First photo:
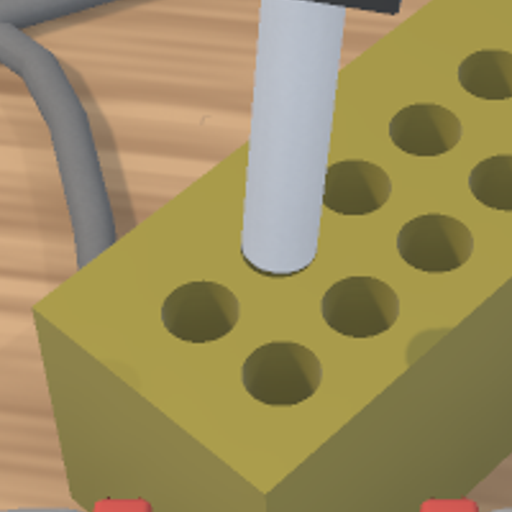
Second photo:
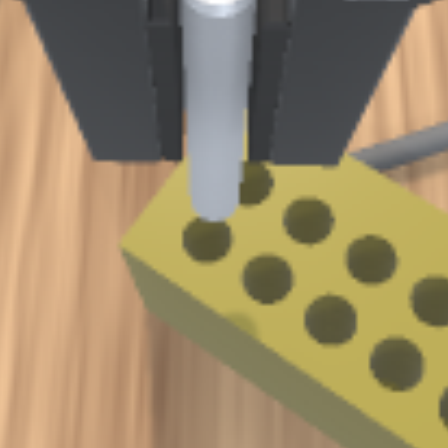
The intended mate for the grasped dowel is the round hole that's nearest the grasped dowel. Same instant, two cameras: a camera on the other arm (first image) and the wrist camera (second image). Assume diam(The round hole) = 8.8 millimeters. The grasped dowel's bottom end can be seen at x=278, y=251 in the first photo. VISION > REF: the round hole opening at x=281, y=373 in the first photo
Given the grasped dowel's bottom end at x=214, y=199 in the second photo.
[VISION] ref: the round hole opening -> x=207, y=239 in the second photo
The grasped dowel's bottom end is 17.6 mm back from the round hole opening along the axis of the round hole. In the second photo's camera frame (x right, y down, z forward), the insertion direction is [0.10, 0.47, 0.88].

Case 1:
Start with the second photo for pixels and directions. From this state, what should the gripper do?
Tilt the grasped dowel's tail end 3 deg left and 6 deg away from the camera, pivoting on its lower end. Move the grasped dowel 2.5 mm left. Then push it straight in.
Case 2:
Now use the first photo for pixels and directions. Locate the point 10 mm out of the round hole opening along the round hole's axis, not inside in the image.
x=278, y=316
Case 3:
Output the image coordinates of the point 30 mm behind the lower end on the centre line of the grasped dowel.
x=301, y=23
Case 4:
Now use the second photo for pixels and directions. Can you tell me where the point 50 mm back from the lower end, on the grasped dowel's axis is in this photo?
x=216, y=75
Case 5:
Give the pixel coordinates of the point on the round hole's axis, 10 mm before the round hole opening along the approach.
x=202, y=218
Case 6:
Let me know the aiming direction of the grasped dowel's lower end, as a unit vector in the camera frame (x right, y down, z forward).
[0.02, 0.39, 0.92]
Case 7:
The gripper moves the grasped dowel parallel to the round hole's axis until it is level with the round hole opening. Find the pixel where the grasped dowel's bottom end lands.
x=221, y=237
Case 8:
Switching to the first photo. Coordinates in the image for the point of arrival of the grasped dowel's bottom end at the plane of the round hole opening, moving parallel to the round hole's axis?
x=283, y=355
